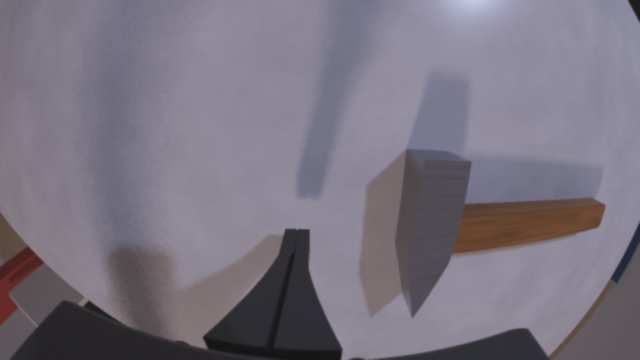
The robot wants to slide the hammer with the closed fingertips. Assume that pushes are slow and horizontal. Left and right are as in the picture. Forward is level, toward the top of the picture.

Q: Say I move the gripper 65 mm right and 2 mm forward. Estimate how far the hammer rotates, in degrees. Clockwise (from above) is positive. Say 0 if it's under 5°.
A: 0
